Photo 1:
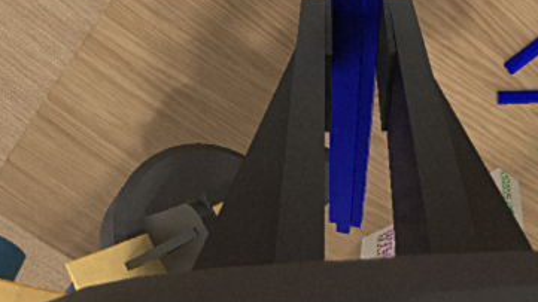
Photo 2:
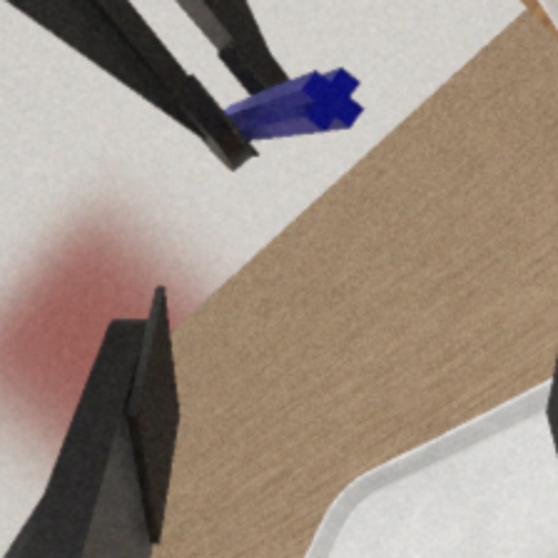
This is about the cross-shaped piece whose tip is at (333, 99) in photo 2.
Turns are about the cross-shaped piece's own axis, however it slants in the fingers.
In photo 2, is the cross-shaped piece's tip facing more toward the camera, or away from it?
Toward

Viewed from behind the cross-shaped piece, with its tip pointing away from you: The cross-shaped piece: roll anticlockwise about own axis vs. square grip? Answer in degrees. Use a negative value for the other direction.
-13
